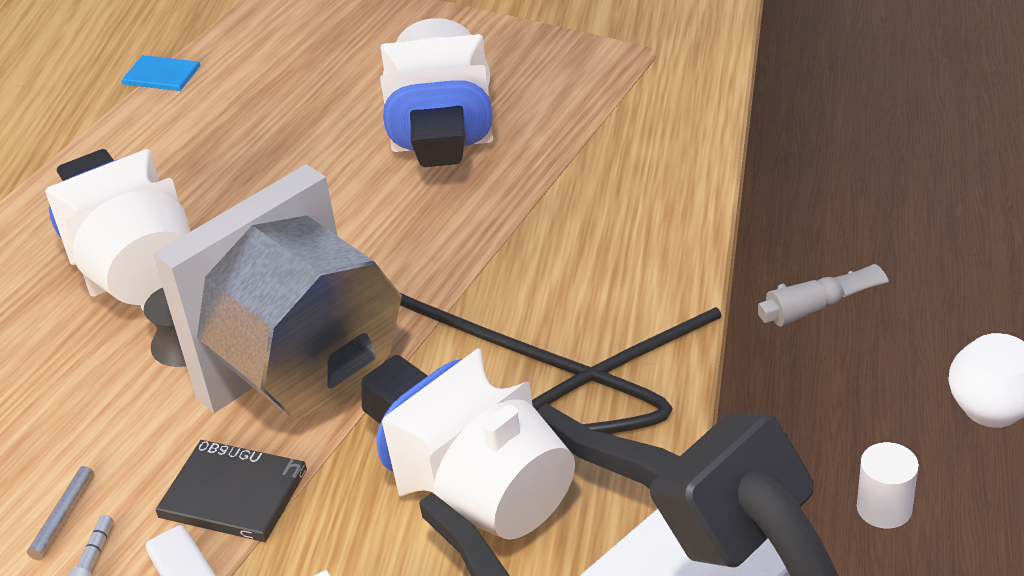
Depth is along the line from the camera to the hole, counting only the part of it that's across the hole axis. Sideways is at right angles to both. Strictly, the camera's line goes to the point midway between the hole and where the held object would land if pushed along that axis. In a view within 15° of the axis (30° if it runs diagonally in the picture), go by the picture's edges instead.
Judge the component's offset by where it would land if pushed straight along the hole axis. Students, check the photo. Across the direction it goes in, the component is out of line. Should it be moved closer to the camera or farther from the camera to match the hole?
Closer
